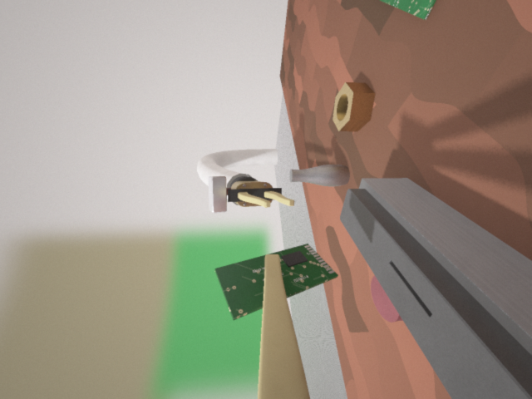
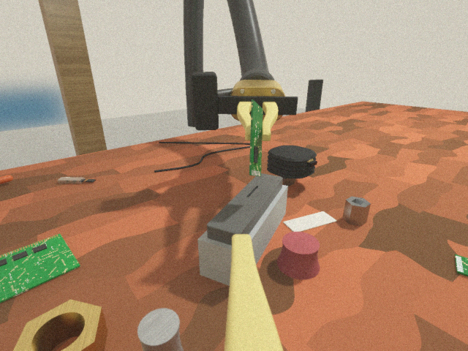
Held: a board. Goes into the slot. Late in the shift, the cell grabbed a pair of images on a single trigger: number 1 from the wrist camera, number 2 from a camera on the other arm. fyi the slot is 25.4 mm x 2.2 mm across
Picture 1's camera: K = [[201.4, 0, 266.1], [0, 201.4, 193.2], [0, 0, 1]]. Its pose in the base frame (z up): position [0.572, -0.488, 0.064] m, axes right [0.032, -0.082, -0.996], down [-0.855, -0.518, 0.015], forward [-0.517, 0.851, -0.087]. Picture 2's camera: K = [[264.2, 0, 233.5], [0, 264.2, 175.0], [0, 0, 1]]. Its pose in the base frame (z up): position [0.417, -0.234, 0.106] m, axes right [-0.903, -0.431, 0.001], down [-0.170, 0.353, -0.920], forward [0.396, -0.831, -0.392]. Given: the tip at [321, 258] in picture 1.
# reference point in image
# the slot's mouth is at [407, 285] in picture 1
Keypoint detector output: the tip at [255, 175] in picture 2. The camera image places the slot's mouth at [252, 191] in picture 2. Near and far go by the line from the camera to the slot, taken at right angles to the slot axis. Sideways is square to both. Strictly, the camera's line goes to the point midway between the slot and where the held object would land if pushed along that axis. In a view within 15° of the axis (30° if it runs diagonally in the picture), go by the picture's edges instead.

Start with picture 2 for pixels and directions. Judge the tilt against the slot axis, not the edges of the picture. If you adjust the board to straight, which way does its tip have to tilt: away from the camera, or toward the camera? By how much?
Away from the camera, 25 degrees

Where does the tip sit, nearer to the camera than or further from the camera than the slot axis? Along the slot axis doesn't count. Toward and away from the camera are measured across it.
nearer

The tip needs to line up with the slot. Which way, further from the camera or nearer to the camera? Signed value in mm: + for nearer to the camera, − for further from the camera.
-28

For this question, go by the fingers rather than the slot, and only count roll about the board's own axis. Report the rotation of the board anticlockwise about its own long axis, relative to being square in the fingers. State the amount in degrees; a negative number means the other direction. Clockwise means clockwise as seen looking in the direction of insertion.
-19

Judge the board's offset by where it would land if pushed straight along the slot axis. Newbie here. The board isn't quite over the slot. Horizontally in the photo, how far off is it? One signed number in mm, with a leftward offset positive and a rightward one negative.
-2 mm

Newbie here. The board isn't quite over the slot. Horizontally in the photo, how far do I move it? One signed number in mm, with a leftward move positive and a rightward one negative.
+2 mm

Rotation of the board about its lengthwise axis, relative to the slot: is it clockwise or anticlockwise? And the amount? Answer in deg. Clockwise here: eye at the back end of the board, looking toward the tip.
anticlockwise, 2°

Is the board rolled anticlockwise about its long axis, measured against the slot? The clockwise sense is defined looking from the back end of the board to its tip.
yes
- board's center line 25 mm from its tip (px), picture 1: [284, 271]
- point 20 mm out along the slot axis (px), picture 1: [363, 287]
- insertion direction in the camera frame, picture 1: [1.00, -0.01, 0.09]
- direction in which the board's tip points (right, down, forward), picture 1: [0.87, -0.08, 0.49]
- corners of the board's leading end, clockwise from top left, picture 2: [249, 175], [251, 175], [261, 176], [259, 176]
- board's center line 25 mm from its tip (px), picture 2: [256, 144]
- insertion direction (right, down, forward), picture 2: [0.00, 0.92, 0.39]
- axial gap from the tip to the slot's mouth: 27 mm
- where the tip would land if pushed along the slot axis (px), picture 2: [254, 206]
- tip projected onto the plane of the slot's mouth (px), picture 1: [368, 256]

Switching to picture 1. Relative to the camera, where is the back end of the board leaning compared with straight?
Toward the camera
